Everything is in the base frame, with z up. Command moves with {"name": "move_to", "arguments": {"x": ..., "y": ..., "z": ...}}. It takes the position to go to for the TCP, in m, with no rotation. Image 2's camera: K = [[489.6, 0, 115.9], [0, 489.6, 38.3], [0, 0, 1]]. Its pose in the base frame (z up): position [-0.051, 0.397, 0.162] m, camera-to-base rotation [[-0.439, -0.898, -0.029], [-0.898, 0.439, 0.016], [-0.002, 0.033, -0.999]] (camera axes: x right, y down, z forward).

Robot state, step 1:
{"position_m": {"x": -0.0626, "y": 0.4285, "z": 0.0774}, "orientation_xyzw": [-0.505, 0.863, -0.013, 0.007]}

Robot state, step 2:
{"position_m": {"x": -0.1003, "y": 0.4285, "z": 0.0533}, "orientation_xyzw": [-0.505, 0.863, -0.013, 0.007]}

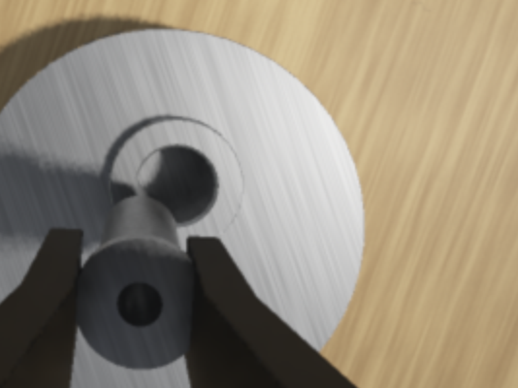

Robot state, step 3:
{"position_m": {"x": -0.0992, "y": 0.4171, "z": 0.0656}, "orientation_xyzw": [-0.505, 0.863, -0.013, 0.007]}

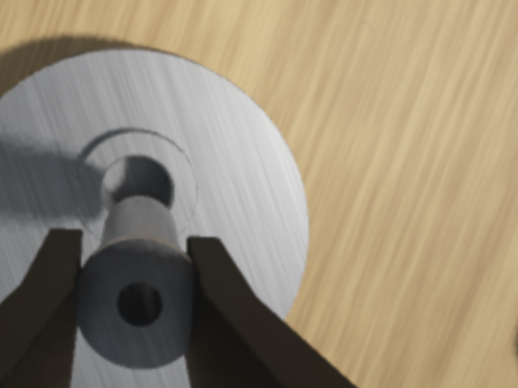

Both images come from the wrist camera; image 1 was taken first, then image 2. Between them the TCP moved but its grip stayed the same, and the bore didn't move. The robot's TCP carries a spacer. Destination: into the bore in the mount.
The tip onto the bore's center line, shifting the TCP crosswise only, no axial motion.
{"name": "move_to", "arguments": {"x": -0.0968, "y": 0.4160, "z": 0.0656}}
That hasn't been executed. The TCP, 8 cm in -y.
{"name": "move_to", "arguments": {"x": -0.0992, "y": 0.3371, "z": 0.0656}}
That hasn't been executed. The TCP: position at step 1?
{"x": -0.0626, "y": 0.4285, "z": 0.0774}
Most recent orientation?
[-0.505, 0.863, -0.013, 0.007]
